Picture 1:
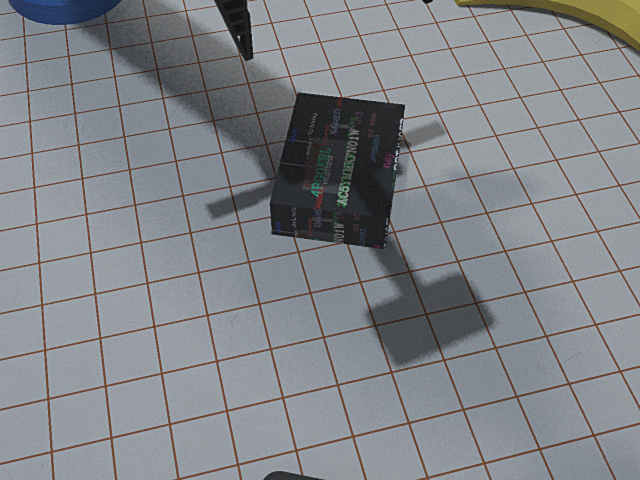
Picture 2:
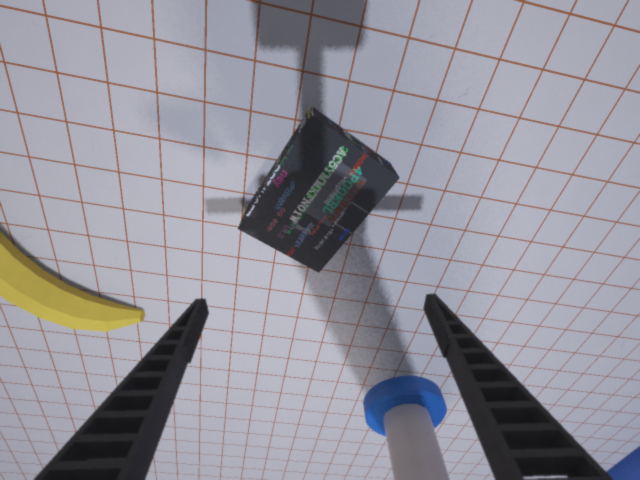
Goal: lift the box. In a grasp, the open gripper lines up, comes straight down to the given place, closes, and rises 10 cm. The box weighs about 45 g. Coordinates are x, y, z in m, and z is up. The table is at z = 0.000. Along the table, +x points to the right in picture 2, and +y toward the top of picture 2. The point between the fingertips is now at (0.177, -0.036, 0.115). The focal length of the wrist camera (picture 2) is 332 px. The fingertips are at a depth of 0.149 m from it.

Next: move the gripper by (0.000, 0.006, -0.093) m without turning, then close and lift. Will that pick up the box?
Yes

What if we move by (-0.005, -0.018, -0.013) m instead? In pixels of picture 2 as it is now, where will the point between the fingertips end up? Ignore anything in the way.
(305, 312)

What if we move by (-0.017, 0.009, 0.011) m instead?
(275, 305)
